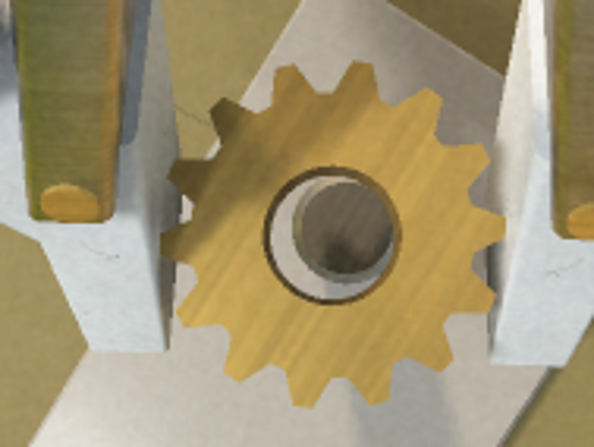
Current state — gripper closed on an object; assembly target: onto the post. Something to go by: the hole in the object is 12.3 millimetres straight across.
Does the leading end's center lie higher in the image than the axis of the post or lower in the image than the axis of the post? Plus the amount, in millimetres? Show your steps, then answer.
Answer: Leading end at (332, 237), post at (346, 228)
Gap along the axis ≈ 11.5 mm
Pushed straight on, it lands at (340, 236)
Its miss has a component of 8.6 px down in the image
Scale that way ≈ 9.41 px/mm
Offset = 8.6 / 9.41 = 0.9 mm
=> Lower, 0.9 mm

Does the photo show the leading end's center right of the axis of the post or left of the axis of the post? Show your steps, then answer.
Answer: Leading end at (332, 237), post at (346, 228)
Gap along the axis ≈ 11.5 mm
Pushed straight on, it lands at (340, 236)
Its miss has a component of 6.5 px left
Scale that way ≈ 9.34 px/mm
Offset = 6.5 / 9.34 = 0.7 mm
=> Left

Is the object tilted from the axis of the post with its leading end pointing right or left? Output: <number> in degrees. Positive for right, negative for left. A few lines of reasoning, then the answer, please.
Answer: Leading end at (332, 237)
10 mm back along its center line: (332, 236)
If it were straight, that would be at (324, 238)
The difference has a component of 8.0 px right
At about 10.75 px/mm, that's 8.0 / 10.75 = 0.7 mm
Its back end leans asin(0.7 / 10) = 4° that way, so its leading end points left
=> -4

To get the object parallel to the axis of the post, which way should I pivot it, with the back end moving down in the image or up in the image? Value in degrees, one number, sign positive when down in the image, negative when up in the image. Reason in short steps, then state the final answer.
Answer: Leading end at (332, 237)
10 mm back along its center line: (332, 236)
If it were straight, that would be at (324, 238)
The difference has a component of 1.7 px up in the image
At about 10.83 px/mm, that's 1.7 / 10.83 = 0.2 mm
Its back end leans asin(0.2 / 10) = 1° that way, so its leading end points down in the image
=> 1
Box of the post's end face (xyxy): [301, 182, 392, 274]
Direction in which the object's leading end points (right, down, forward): [0.00, -0.07, 1.00]
